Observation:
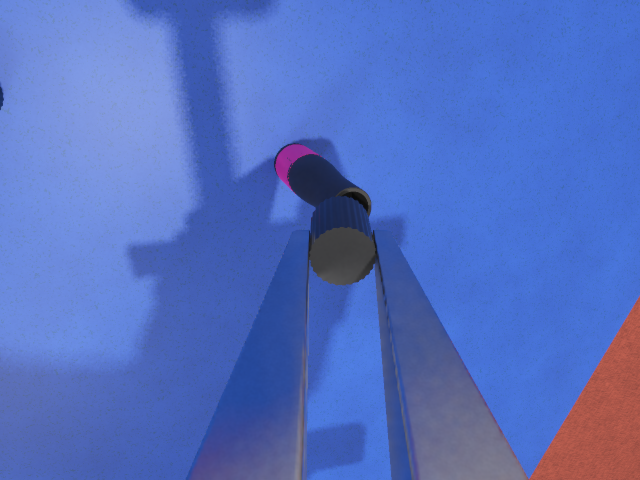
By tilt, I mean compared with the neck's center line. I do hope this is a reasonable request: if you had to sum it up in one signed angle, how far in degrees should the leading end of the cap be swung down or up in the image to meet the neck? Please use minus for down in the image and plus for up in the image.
-5°
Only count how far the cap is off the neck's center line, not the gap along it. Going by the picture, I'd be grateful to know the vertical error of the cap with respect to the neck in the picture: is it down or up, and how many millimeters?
Down, 2.5 mm
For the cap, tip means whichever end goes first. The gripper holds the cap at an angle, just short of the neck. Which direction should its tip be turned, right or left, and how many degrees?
Left, 18 degrees
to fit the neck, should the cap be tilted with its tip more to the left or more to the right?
left
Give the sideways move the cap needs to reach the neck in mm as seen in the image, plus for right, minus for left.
+6.6 mm
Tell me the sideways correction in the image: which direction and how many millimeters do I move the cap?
Right, 6.6 mm
